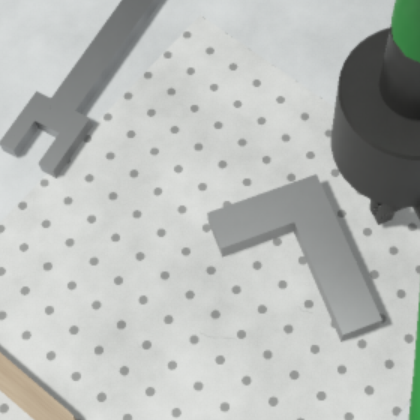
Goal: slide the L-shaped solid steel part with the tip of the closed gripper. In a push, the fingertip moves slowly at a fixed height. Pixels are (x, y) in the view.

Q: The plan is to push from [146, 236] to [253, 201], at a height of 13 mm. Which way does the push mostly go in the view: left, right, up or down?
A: right

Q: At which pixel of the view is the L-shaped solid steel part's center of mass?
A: [303, 245]

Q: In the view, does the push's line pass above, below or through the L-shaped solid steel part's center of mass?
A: Above it

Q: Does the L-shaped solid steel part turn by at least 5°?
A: Yes.
